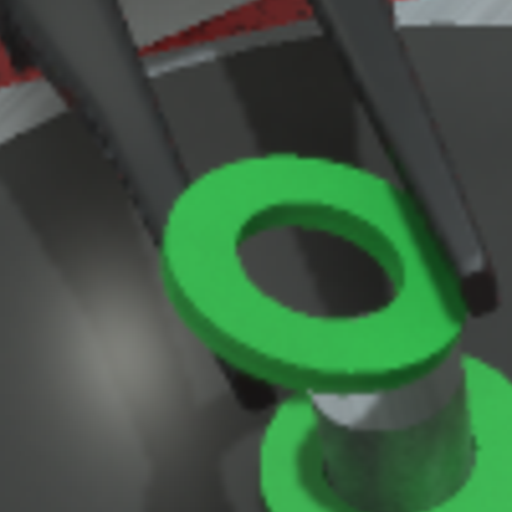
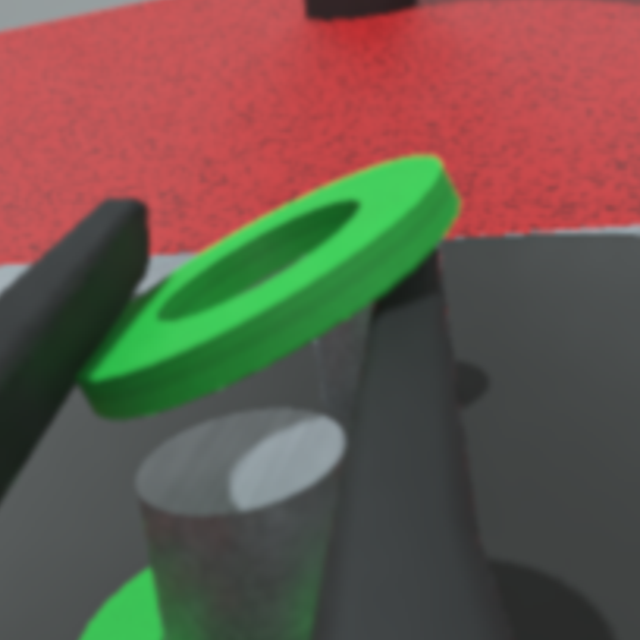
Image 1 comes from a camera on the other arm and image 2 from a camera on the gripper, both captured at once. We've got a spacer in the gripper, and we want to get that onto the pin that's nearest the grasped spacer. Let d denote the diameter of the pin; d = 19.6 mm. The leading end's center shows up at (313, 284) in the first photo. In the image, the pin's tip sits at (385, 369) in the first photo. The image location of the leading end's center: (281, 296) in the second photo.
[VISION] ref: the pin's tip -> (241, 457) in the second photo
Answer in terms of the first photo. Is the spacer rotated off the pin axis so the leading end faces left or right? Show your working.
Leading end at (313, 284)
10 mm back along its center line: (332, 222)
If it were straight, that would be at (301, 226)
The difference has a component of 30.4 px right
At about 8.64 px/mm, that's 30.4 / 8.64 = 3.5 mm
Its back end leans asin(3.5 / 10) = 20° that way, so its leading end points left
Final answer: Left

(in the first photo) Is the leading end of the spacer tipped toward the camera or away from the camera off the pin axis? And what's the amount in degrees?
Toward, 3 degrees
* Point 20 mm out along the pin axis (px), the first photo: (366, 260)
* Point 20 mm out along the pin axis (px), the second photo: (210, 258)
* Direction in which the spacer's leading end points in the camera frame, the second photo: [0.45, 0.88, 0.15]
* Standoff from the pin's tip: 16.5 mm
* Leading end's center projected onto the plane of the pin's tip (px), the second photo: (305, 462)
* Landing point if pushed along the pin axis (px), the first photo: (330, 372)

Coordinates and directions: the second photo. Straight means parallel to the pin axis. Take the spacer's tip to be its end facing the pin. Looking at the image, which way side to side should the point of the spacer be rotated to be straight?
Left
